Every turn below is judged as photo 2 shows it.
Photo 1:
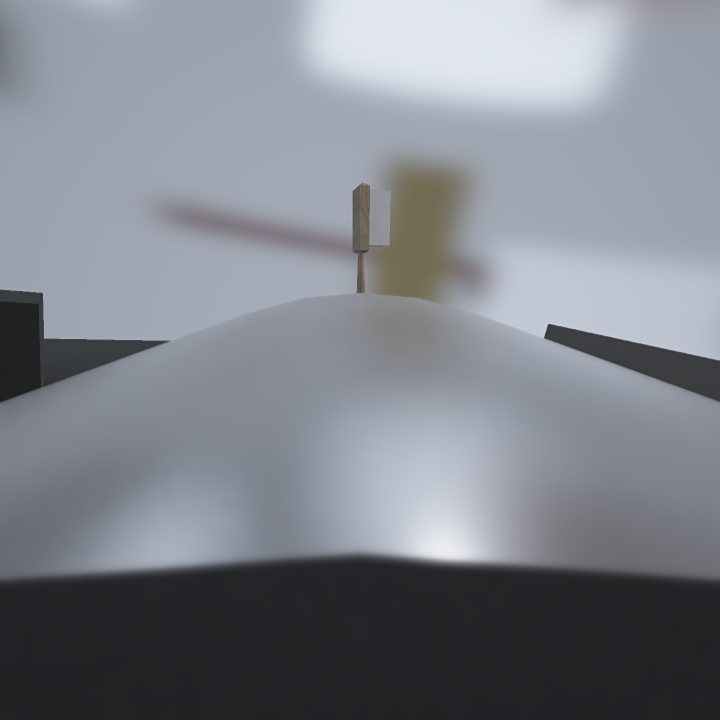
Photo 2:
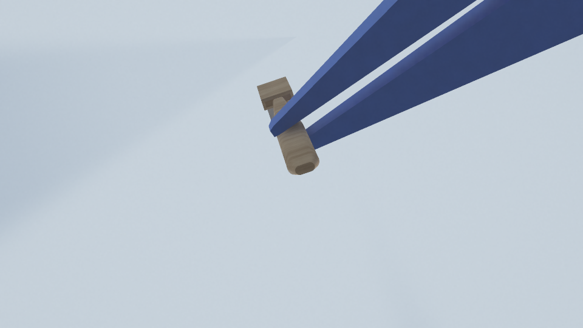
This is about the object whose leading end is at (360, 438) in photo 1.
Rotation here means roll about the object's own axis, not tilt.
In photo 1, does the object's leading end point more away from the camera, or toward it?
Away

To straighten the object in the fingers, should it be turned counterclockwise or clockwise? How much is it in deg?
Counterclockwise, 17°
